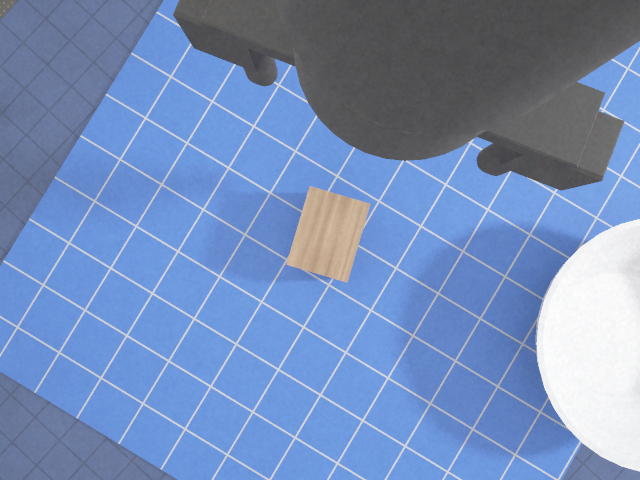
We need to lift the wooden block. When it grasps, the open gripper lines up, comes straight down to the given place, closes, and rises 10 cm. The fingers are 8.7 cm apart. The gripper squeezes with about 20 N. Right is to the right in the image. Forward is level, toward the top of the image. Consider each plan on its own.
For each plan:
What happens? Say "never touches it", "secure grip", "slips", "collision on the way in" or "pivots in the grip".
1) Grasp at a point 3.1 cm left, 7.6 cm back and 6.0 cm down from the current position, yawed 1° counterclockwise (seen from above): never touches it
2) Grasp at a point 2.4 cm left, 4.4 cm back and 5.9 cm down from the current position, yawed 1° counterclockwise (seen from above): secure grip
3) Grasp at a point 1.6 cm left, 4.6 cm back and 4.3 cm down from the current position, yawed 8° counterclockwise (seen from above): secure grip
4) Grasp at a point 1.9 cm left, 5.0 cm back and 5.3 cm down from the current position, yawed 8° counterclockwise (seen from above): secure grip
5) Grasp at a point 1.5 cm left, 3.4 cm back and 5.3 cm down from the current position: secure grip
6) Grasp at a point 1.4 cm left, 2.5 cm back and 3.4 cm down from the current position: never touches it
